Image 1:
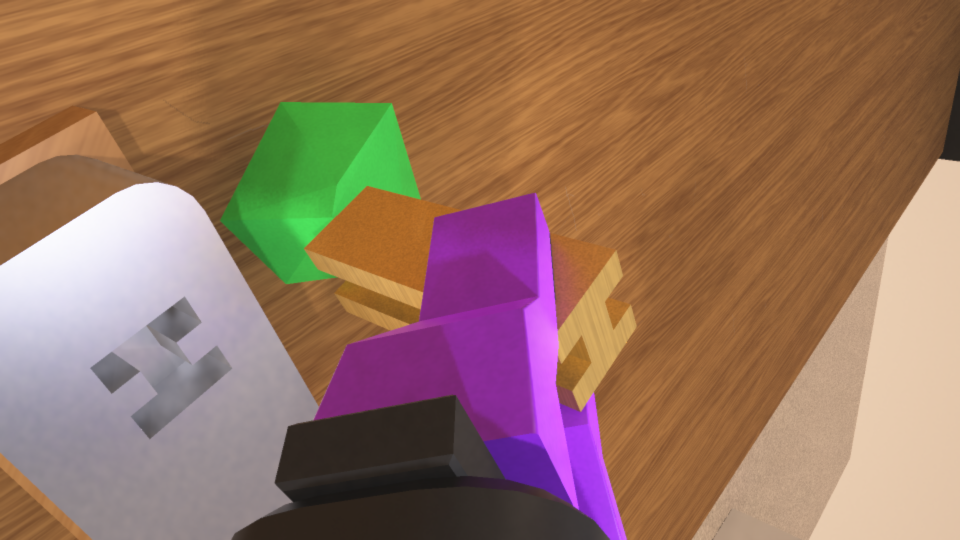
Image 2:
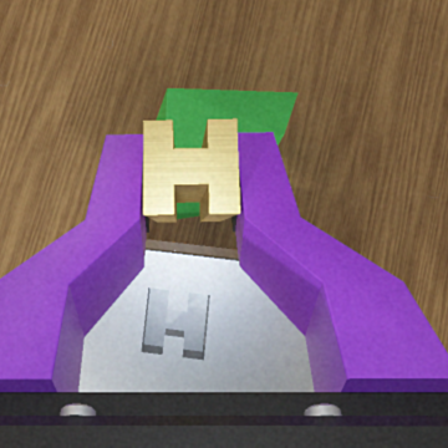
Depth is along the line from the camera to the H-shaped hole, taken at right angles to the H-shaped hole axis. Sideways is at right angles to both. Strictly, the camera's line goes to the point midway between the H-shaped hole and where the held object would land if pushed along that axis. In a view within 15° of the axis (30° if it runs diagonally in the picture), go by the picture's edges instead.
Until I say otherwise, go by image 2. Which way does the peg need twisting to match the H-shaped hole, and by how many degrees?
Clockwise, 7°
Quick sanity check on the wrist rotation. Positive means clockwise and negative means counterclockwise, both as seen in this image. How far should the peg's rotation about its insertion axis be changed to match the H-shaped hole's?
7°
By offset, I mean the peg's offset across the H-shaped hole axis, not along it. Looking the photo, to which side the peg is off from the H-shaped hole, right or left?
Right
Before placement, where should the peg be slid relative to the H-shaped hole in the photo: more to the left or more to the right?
It should be slid more to the left.
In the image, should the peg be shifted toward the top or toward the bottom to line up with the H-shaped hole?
Toward the bottom
